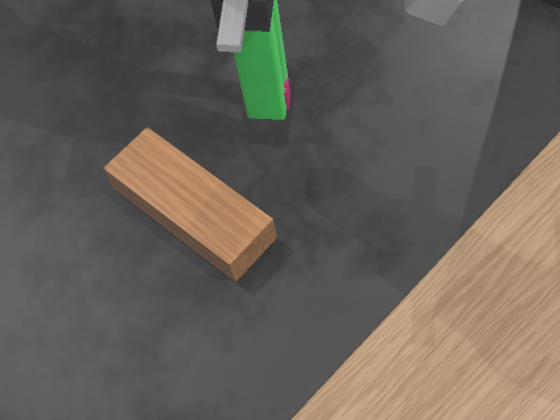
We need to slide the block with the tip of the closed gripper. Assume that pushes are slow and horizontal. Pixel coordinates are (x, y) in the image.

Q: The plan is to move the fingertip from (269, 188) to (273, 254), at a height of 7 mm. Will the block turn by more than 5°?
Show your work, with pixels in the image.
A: In the image, it goes mostly down.
The center of mass is at (190, 203). Projected to the push's height, it's at (192, 207).
The push's line passes right of the center of mass.
Pushing down, right of the center of mass, turns it clockwise.
Answer: Yes
